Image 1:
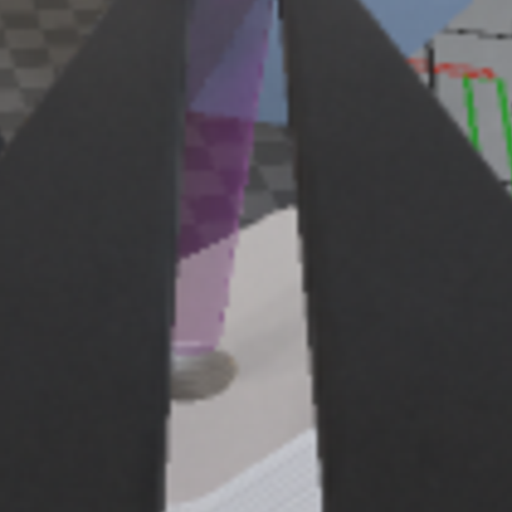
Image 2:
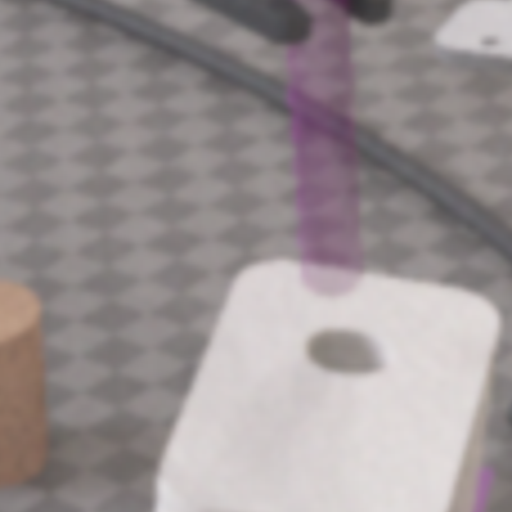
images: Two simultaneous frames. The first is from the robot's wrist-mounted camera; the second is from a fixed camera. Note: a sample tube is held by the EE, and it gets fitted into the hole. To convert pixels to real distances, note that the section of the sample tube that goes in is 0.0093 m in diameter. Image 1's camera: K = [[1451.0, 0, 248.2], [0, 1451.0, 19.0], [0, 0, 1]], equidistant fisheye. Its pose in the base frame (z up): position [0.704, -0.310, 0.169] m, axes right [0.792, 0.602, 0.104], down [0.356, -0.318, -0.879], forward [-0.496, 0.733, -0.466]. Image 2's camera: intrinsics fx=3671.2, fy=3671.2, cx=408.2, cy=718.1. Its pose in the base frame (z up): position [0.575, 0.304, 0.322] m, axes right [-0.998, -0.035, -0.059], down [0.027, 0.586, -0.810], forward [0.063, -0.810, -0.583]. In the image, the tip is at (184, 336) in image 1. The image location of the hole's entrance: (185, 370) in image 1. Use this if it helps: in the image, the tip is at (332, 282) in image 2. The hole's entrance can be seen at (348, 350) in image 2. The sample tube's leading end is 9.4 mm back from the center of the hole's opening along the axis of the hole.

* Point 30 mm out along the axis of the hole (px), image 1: (178, 175)
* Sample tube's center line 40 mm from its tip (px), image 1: (224, 55)
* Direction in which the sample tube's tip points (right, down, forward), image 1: [-0.14, 0.91, 0.38]
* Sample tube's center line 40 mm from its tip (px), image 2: (319, 56)
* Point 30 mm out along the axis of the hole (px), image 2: (366, 180)
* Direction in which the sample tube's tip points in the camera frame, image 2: [0.03, 0.75, 0.66]
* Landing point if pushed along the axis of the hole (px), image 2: (327, 334)
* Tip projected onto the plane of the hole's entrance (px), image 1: (186, 395)
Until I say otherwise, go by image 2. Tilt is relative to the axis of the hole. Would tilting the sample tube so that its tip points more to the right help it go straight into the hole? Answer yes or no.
no
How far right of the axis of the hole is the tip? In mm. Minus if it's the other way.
-3.6
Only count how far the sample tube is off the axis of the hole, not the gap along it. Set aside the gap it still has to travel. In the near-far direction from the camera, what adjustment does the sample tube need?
Move it nearer the camera.
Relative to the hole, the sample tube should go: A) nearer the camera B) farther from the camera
A
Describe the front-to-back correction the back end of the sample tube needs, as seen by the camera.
Leaning away from the camera
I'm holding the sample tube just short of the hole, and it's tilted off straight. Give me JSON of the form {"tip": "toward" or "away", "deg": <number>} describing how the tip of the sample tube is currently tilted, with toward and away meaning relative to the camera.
{"tip": "away", "deg": 4.4}
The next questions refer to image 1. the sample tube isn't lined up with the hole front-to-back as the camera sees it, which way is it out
forward, toward the camera
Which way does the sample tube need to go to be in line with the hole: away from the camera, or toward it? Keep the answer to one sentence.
It needs to go away from the camera.
